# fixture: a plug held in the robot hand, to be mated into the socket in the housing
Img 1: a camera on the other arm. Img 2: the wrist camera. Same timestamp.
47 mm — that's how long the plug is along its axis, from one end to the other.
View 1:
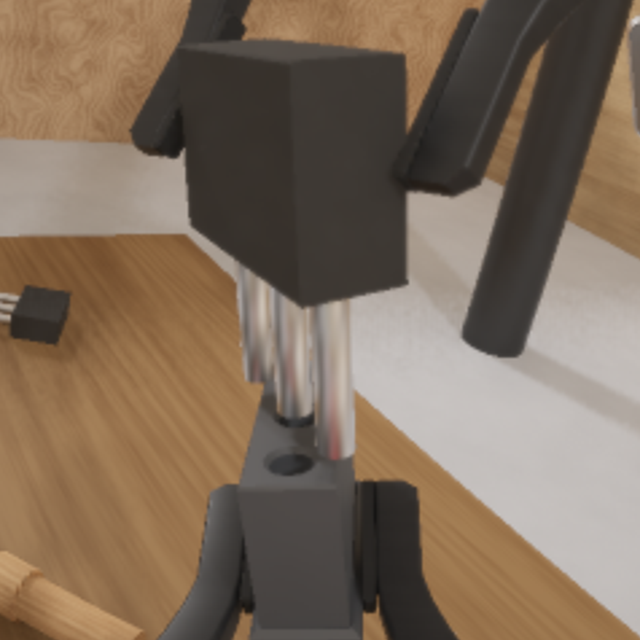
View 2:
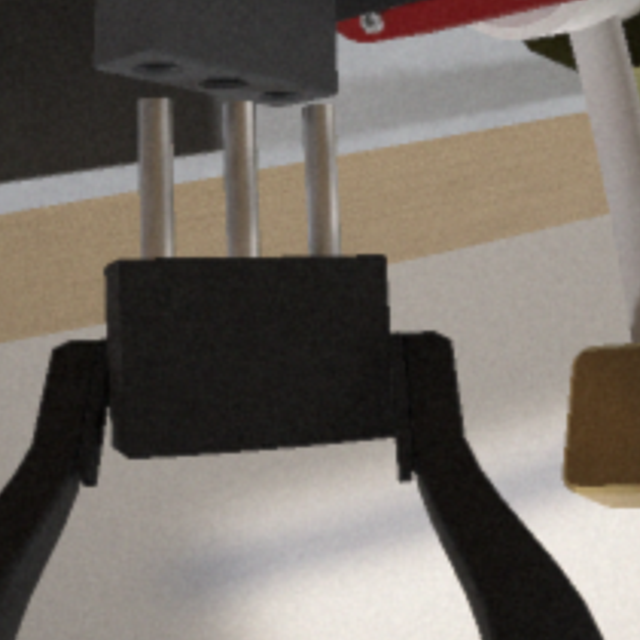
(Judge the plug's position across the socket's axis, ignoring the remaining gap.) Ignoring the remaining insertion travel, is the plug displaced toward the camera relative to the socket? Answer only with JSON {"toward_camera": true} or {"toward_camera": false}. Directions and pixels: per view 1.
{"toward_camera": true}
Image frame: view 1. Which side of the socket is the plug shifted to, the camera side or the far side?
The camera side, 3.1 mm.
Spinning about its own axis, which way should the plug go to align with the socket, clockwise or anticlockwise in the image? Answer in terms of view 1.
It should go clockwise.
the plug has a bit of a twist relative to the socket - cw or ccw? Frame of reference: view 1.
ccw
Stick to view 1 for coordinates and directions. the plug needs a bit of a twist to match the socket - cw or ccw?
cw
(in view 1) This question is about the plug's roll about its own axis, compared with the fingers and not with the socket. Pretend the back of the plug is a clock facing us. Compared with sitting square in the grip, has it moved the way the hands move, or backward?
It has moved the way the hands move, 22°.
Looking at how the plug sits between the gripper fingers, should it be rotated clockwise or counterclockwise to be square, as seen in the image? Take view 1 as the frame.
Counterclockwise
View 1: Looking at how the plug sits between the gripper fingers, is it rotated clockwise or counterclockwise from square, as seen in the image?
Clockwise
